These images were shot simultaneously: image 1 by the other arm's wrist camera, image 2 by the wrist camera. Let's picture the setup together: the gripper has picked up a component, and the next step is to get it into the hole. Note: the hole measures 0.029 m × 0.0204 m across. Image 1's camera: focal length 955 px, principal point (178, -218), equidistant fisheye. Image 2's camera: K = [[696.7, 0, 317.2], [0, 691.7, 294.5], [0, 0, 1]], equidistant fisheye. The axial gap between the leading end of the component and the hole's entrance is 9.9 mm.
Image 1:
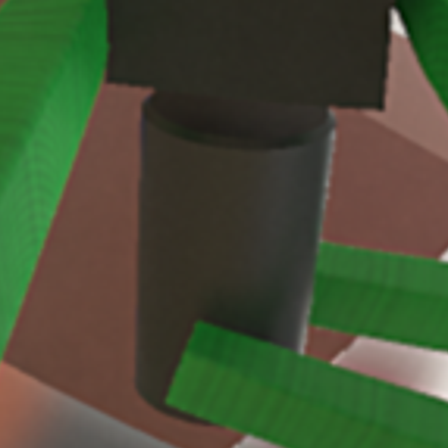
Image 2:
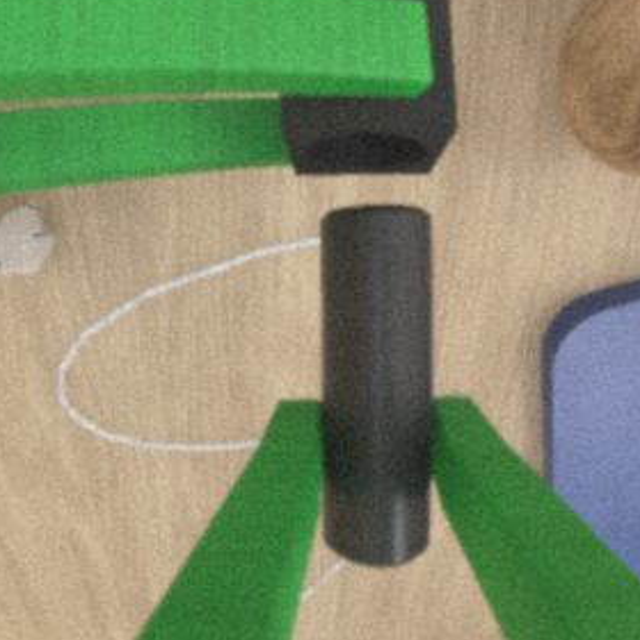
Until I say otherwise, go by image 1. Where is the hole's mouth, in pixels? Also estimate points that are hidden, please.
(259, 52)
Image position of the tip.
(238, 106)
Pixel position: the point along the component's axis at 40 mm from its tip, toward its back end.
(222, 308)
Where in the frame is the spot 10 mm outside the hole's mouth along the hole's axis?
(257, 114)
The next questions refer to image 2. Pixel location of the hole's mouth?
(365, 154)
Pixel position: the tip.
(375, 212)
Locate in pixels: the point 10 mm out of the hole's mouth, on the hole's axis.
(366, 210)
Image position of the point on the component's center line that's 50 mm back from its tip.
(376, 486)
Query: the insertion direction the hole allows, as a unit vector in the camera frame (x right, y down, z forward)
[-0.01, -1.00, 0.03]
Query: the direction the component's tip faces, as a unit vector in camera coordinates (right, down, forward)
[-0.01, -1.00, -0.01]
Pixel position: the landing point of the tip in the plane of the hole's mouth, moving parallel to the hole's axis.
(374, 158)
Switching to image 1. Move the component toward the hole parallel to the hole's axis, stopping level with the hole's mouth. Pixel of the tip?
(240, 45)
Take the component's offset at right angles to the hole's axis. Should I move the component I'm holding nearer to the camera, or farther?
I should move it nearer.
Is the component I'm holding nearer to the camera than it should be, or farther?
It's farther than it should be.
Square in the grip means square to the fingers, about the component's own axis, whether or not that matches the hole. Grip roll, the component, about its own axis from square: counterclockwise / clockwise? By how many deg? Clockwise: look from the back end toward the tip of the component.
clockwise, 5°
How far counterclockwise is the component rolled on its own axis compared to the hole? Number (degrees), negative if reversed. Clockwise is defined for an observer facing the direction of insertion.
-5
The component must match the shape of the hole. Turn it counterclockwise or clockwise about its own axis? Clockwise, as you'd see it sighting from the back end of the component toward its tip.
counterclockwise
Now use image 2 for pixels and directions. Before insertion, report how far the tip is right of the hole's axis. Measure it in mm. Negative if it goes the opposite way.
1.5
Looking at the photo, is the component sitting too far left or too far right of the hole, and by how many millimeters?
Too far right, 1.5 mm
